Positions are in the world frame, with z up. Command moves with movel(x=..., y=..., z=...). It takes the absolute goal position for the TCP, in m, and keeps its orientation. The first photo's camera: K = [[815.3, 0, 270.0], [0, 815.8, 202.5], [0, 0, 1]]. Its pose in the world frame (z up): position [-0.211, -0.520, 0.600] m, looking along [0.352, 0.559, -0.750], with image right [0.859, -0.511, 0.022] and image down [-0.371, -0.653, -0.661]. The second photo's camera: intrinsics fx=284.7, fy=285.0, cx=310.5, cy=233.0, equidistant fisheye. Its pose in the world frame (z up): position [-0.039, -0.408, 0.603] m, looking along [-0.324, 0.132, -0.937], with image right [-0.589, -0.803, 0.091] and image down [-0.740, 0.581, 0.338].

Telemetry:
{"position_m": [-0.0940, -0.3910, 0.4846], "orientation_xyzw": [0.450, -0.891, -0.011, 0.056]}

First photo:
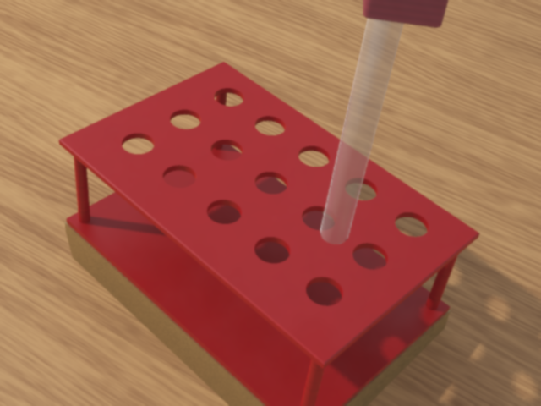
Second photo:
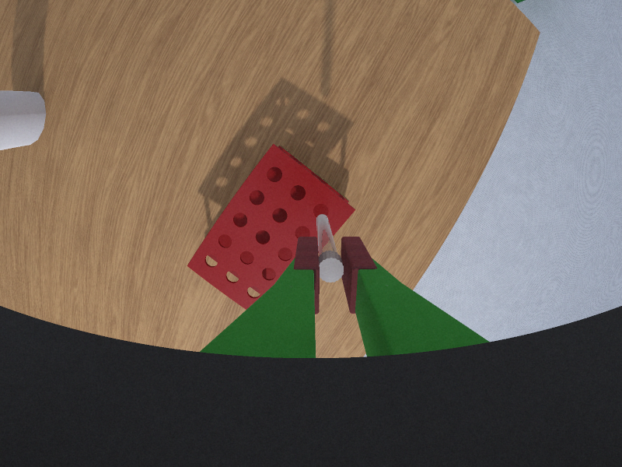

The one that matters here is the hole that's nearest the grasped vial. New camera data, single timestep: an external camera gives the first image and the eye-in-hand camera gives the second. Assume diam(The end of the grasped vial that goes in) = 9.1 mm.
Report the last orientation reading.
[0.450, -0.891, -0.011, 0.056]
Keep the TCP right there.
movel(x=-0.0940, y=-0.3910, z=0.4846)
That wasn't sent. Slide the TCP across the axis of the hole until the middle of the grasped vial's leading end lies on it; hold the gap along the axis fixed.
movel(x=-0.0930, y=-0.3917, z=0.4845)
